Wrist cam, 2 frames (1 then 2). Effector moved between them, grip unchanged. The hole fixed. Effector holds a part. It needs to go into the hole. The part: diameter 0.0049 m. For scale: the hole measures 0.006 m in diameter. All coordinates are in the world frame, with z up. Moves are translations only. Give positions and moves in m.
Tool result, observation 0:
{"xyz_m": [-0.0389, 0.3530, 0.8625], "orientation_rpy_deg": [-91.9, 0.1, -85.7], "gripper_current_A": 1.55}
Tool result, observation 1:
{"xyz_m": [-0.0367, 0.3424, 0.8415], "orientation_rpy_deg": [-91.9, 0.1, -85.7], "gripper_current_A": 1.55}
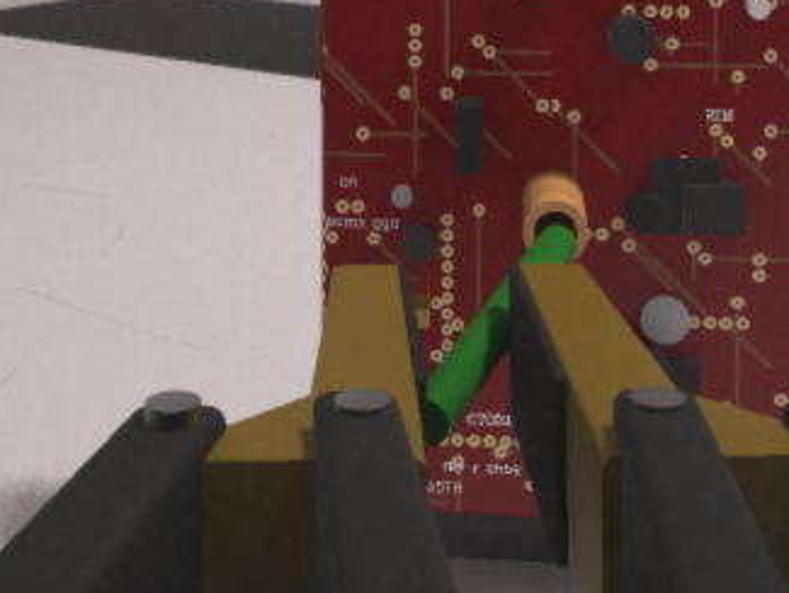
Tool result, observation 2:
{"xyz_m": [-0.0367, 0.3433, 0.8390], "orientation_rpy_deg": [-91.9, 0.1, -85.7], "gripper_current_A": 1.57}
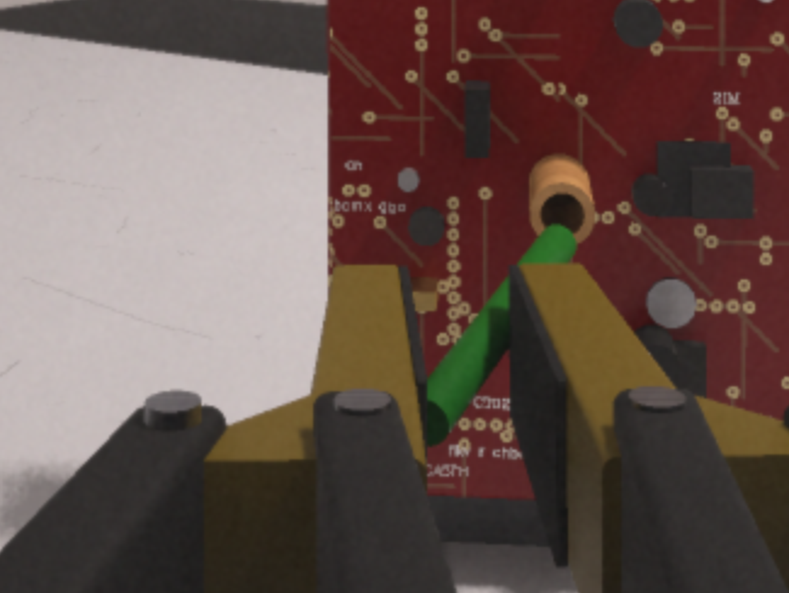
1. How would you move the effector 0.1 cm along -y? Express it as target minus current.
[0.0000, -0.0010, 0.0000]
